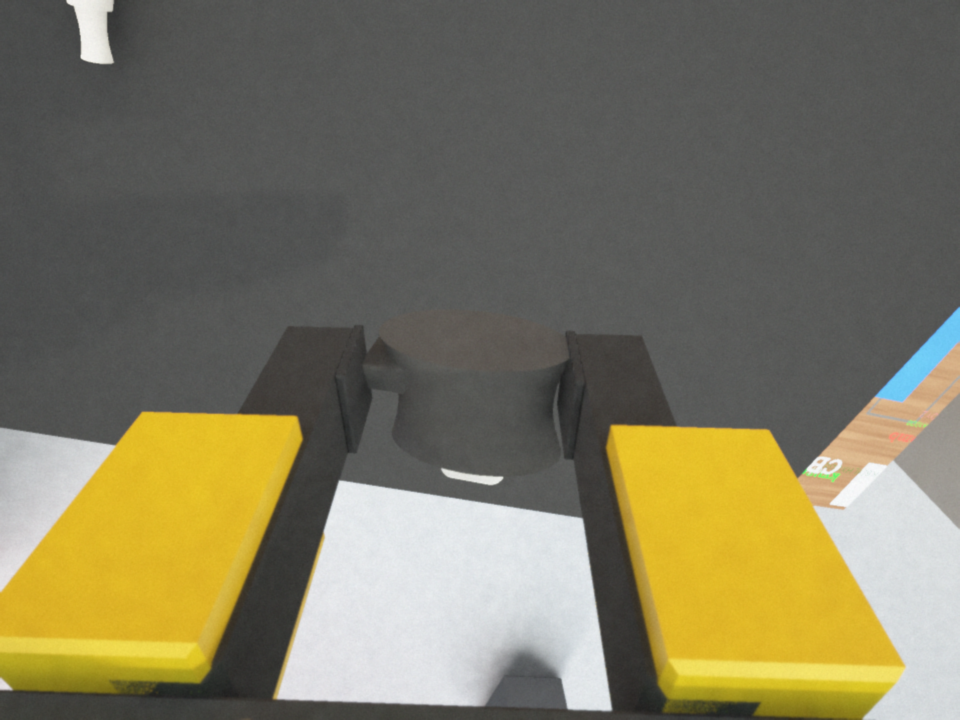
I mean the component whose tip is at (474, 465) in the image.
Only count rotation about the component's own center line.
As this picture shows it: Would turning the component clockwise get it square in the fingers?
no
